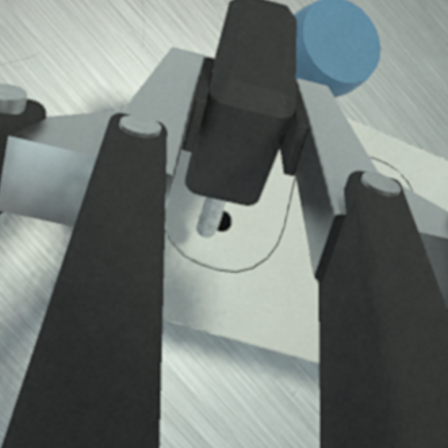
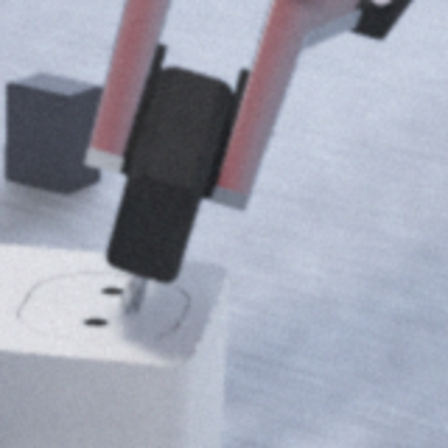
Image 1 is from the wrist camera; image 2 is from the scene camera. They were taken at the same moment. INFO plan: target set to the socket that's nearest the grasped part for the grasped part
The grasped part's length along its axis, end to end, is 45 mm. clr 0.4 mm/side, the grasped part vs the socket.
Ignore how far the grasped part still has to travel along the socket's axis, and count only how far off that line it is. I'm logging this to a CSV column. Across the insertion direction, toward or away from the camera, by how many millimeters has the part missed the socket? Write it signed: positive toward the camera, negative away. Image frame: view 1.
8.4
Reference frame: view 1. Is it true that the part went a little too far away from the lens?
No
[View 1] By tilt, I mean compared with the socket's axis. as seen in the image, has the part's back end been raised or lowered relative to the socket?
it's been raised.
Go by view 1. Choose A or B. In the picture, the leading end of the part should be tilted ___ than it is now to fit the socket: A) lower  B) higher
B
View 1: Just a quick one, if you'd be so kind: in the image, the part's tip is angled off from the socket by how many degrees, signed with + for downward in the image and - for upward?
+33°
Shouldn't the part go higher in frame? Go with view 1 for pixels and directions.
Yes
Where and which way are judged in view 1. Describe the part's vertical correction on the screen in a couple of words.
Move it up
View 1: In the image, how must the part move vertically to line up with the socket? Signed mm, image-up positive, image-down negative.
+1.5 mm
